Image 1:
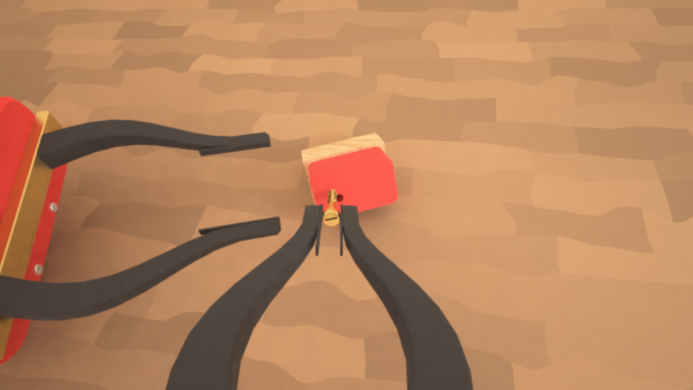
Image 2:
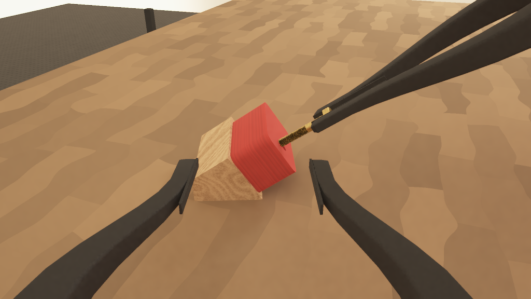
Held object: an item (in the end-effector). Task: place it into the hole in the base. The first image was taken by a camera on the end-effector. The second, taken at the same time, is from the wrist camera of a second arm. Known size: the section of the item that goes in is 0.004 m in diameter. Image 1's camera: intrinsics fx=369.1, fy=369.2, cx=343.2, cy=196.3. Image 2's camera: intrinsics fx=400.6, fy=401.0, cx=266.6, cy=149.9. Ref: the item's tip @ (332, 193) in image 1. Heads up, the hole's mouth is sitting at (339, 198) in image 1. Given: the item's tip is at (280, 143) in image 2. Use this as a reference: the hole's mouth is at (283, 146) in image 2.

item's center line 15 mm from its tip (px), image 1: (331, 206)
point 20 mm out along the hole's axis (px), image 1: (345, 216)
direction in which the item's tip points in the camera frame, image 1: [-0.01, -0.40, 0.92]
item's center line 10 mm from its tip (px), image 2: (298, 133)
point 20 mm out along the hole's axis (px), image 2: (320, 125)
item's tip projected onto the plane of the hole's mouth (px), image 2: (279, 143)
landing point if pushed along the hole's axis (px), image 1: (332, 192)
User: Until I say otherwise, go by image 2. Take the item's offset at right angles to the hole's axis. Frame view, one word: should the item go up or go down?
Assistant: down
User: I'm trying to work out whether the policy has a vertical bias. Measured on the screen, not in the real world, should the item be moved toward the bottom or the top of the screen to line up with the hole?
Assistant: Bottom
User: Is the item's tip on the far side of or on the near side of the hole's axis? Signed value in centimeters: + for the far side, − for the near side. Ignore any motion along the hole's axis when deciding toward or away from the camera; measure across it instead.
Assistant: -0.4
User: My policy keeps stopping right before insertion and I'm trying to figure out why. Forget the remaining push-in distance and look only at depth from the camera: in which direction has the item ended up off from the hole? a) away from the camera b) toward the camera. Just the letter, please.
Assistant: b
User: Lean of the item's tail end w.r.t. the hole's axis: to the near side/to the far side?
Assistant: near side
